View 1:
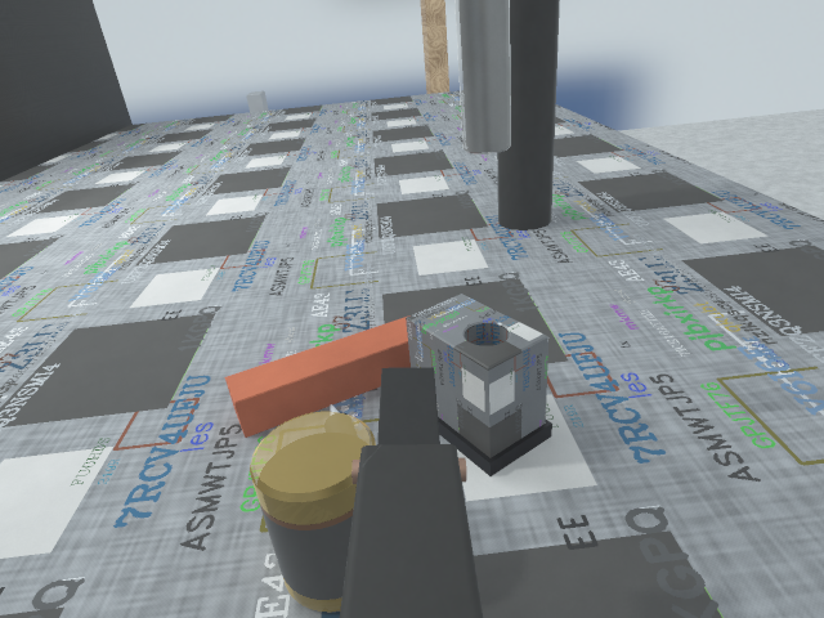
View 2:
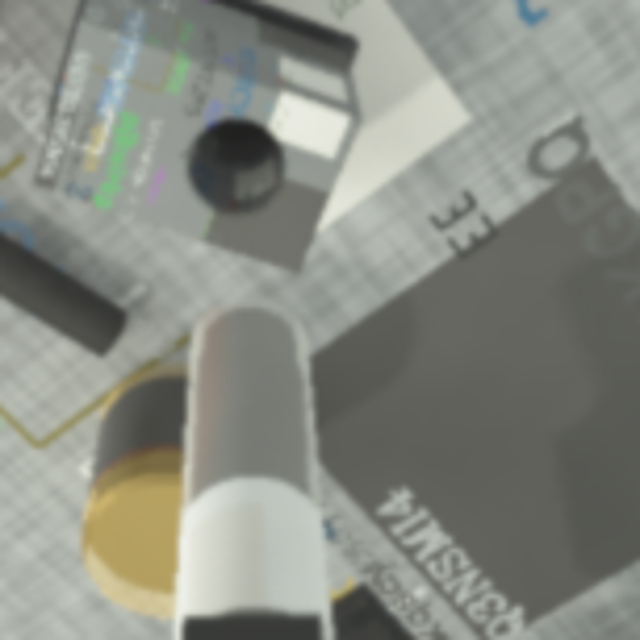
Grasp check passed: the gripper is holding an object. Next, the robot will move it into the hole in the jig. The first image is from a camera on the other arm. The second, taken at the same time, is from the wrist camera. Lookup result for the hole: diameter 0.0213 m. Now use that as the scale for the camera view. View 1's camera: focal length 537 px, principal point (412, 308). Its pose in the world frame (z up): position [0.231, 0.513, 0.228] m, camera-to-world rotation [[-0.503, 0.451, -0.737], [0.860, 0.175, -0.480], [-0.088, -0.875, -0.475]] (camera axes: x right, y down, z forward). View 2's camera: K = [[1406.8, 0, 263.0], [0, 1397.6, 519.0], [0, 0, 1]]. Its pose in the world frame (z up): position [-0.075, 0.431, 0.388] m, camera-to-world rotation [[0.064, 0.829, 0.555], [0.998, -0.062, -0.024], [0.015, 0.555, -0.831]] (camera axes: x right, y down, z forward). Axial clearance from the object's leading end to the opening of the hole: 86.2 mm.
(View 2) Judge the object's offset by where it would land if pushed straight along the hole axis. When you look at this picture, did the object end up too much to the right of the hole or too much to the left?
right

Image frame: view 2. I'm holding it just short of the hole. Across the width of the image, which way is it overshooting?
To the right.

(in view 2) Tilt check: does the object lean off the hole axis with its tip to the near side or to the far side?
Near side

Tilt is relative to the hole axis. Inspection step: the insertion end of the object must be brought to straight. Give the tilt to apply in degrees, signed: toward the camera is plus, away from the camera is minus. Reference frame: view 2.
-2°
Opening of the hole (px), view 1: (486, 332)
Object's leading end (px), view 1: (487, 148)
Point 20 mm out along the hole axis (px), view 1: (485, 295)
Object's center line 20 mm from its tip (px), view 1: (485, 95)
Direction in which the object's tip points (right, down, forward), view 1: [0.10, 0.86, 0.50]
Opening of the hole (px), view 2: (237, 167)
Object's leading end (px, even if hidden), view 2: (249, 345)
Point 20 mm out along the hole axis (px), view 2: (236, 201)
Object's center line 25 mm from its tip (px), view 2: (250, 425)
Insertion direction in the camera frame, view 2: [-0.01, -0.56, 0.83]
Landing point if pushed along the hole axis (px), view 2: (246, 166)
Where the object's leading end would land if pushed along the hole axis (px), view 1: (491, 333)

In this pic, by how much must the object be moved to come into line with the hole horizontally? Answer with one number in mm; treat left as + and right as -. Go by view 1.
+2.0 mm

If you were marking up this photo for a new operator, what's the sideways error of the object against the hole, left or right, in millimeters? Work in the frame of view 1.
Right, 2.0 mm
